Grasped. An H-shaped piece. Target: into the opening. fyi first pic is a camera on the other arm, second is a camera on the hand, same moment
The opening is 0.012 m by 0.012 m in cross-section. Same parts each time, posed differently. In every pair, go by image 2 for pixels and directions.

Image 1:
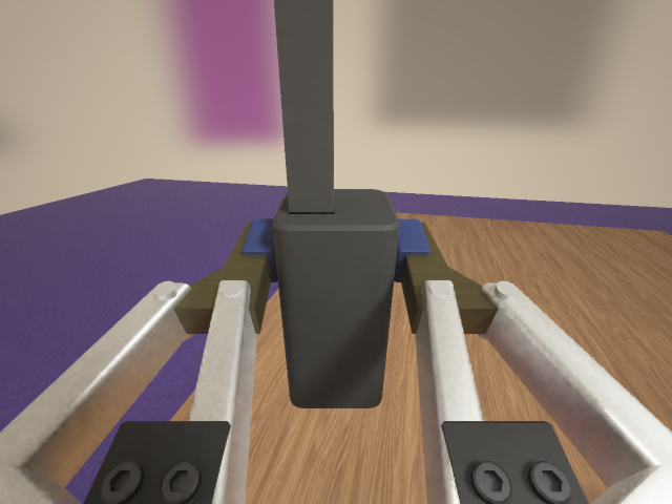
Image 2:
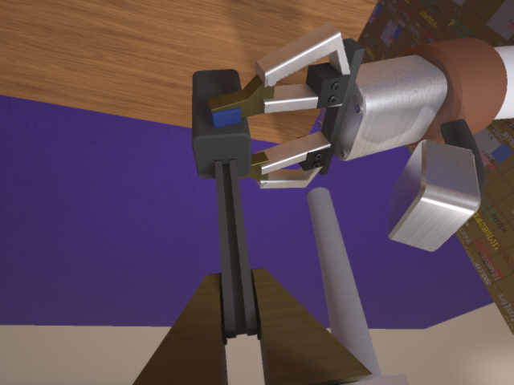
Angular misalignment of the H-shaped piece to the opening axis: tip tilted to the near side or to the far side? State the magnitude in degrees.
0.0 degrees

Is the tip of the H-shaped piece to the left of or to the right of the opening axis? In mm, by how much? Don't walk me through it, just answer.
0.0 mm

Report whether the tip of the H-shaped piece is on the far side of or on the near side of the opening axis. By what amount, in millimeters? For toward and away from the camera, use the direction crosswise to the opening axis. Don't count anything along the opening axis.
0.0 mm

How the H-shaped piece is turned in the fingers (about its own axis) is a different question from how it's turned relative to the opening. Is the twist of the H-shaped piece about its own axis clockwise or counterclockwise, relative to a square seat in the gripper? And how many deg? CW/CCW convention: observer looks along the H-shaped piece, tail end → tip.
0.0 degrees
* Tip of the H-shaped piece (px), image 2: (226, 167)
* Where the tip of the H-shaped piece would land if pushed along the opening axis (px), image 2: (226, 167)

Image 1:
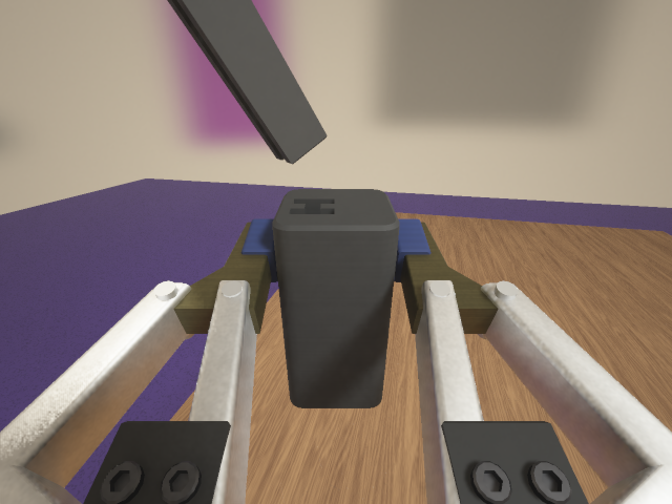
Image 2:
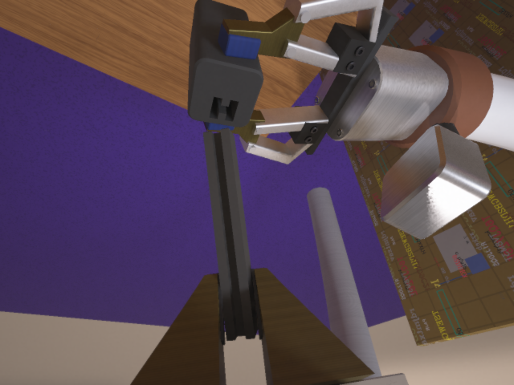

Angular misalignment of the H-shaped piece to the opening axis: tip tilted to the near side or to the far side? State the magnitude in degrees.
Near side, 30.4 degrees

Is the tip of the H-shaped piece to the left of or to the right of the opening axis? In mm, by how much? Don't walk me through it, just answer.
Left, 3.0 mm

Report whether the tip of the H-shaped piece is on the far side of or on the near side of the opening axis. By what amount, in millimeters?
Far side, 1.9 mm

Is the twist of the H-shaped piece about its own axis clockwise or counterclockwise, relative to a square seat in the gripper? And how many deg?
Counterclockwise, 12.4 degrees
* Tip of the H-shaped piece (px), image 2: (219, 133)
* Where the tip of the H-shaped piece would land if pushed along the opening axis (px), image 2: (217, 113)
